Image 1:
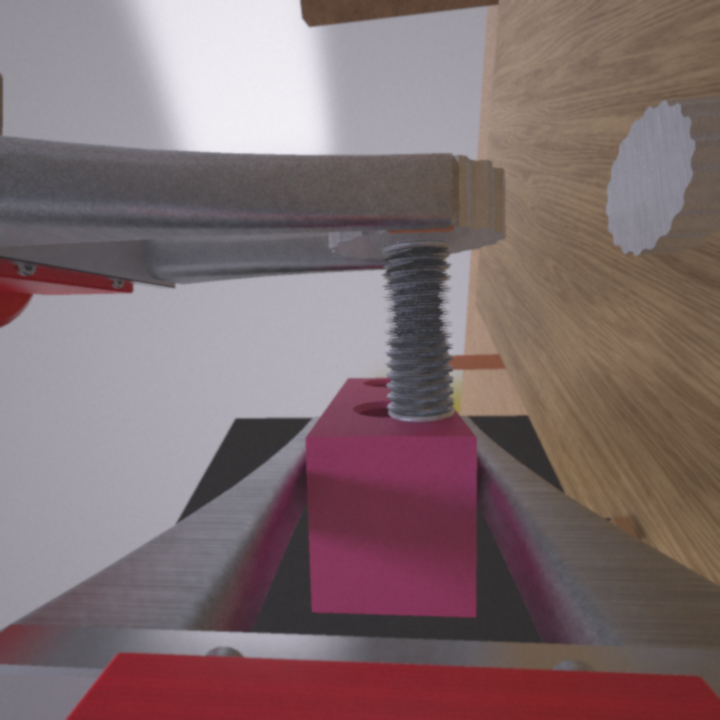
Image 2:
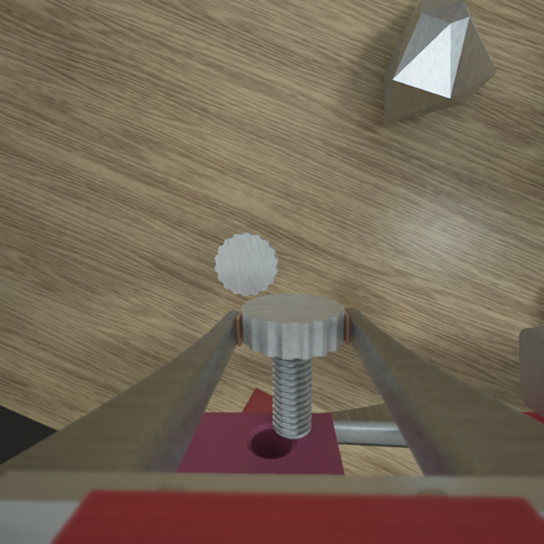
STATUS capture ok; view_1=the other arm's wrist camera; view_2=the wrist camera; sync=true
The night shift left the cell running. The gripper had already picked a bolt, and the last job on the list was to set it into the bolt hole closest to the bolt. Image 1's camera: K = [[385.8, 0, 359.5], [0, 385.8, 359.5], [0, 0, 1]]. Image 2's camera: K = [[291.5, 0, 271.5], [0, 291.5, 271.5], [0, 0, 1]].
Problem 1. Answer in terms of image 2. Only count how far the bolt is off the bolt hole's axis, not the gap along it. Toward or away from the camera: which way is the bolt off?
Away from the camera
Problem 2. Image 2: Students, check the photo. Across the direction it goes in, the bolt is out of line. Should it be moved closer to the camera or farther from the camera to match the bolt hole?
Closer
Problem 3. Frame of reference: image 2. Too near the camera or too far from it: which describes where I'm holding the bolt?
Too far from it.
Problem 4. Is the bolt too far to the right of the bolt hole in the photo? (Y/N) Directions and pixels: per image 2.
Y
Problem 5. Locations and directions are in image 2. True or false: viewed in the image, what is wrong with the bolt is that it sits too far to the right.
True
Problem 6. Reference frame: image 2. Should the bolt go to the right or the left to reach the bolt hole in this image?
The left
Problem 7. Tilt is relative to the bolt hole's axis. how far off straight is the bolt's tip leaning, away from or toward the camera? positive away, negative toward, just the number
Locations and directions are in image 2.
+2°
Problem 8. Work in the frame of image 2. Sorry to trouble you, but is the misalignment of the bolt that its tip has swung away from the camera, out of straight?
Yes
